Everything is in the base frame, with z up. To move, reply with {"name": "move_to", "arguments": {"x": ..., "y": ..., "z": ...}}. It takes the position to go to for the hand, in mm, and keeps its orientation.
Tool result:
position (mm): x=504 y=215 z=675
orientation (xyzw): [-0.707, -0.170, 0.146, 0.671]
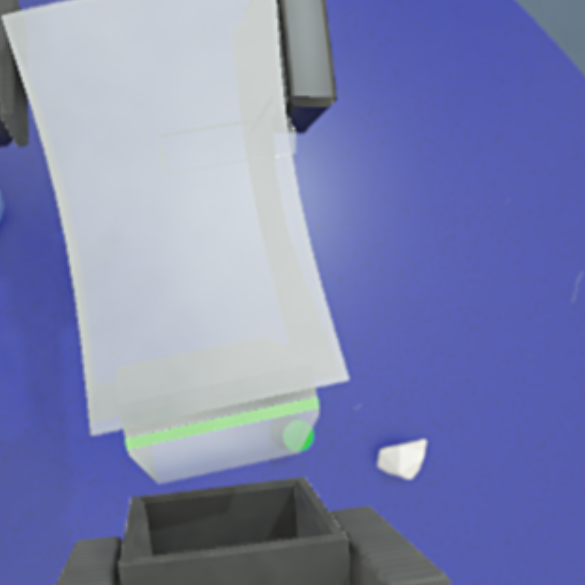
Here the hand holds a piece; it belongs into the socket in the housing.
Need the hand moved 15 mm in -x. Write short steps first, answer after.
Now at x=504 y=215 z=675
Move by x=-15 y=0 z=0
x: 504 - 15 = 489
y: 215 + 0 = 215
z: 675 + 0 = 675
Final answer: {"name": "move_to", "arguments": {"x": 489, "y": 215, "z": 675}}
